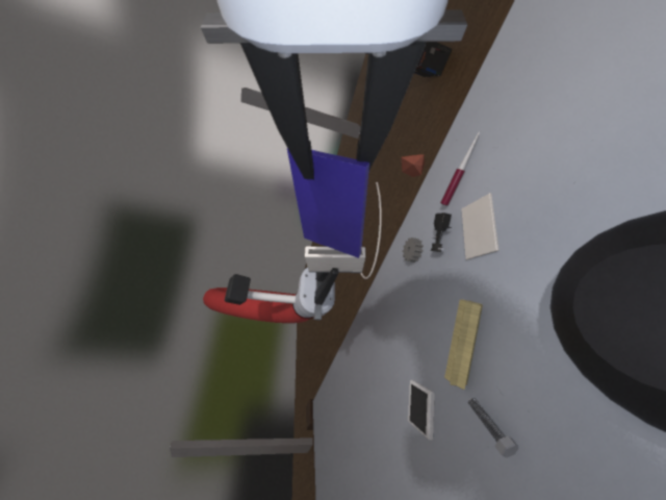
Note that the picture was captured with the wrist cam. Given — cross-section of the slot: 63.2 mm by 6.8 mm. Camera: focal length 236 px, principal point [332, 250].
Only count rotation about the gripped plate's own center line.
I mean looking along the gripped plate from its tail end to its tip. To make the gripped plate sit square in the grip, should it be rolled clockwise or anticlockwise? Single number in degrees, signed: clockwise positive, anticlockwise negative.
-26
